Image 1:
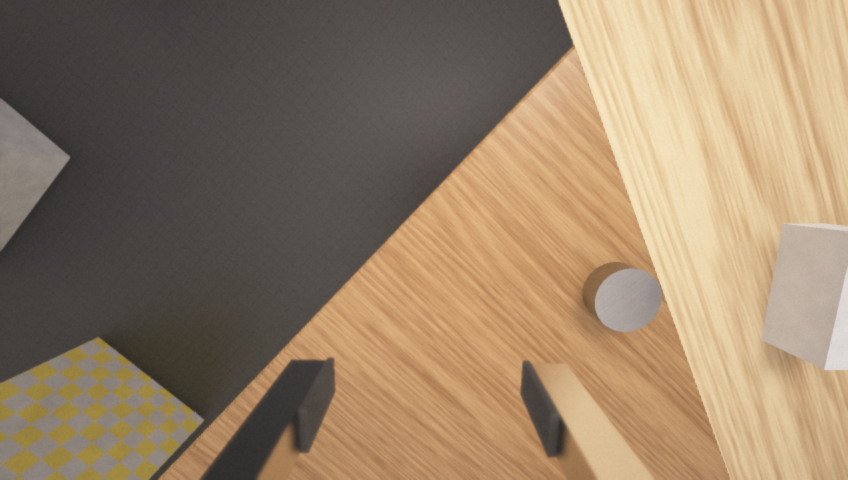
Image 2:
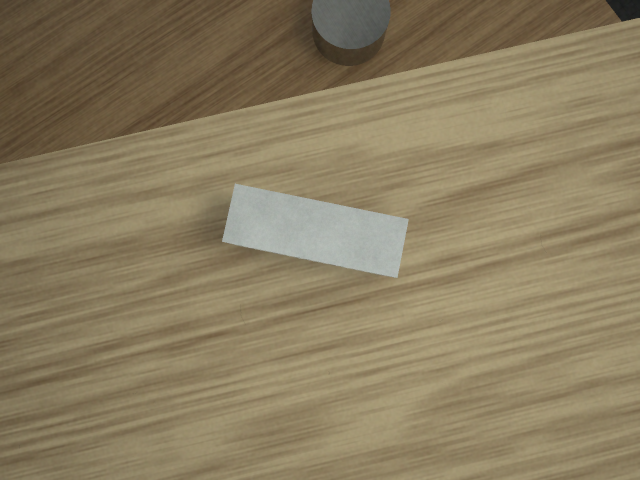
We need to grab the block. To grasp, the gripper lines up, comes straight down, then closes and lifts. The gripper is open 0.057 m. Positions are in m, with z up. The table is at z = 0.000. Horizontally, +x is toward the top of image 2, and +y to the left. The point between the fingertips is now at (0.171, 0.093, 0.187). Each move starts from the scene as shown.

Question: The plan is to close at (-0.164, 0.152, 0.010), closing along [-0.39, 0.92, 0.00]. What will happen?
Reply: It slips out as the fingers close.

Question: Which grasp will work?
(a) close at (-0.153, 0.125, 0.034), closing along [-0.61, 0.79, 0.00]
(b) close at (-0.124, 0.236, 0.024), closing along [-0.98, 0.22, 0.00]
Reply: (b)

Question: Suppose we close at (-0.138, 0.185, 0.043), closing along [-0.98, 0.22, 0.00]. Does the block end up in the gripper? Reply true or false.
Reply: true

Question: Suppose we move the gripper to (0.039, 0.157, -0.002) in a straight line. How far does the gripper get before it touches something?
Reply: About 0.209 m

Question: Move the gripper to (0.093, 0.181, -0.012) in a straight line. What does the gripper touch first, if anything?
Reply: The table

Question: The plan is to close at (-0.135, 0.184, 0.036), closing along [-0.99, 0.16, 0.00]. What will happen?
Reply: It's held firmly, and lifts cleanly.

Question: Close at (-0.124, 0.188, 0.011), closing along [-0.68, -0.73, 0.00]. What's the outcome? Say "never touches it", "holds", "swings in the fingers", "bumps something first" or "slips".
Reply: bumps something first

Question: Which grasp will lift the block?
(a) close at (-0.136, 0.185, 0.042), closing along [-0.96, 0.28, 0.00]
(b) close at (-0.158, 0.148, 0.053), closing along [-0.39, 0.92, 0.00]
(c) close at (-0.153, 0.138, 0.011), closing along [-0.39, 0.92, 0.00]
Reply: (a)

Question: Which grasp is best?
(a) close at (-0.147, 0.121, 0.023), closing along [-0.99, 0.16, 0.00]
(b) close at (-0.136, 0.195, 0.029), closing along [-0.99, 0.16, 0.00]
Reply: (b)

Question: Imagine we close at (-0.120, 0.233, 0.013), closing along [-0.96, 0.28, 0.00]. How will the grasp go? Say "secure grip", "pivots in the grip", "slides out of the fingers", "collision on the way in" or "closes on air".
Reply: secure grip
